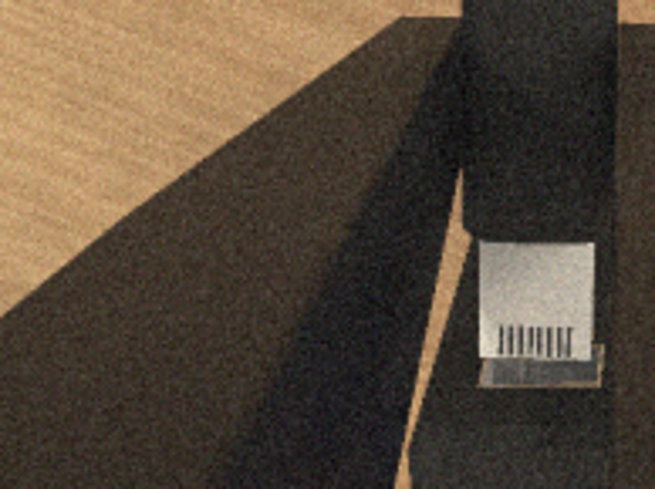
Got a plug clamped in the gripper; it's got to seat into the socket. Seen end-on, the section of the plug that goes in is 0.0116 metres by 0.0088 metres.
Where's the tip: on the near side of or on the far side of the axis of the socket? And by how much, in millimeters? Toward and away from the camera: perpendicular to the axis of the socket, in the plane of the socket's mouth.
near side, 4.0 mm
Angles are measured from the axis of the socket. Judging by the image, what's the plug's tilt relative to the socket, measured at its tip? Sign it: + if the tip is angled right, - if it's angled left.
-3°
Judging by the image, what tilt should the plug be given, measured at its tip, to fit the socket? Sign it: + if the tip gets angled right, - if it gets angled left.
3°
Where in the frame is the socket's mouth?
[542, 365]
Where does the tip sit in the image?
[536, 343]
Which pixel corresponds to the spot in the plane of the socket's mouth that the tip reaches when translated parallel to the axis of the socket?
[539, 386]
